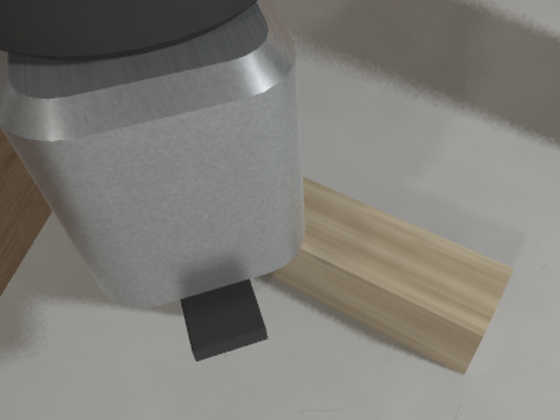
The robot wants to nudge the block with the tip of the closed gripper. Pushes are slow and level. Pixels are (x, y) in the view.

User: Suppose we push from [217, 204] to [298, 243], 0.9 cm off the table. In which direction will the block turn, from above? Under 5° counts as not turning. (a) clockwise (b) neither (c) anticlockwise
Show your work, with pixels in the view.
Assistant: In the view, it goes mostly right.
The center of mass is at [375, 269]. Projected to the push's height, it's at [374, 278].
The push's line passes through the center of mass.
Pushing right, through the center of mass, slides it with almost no turn.
Answer: b
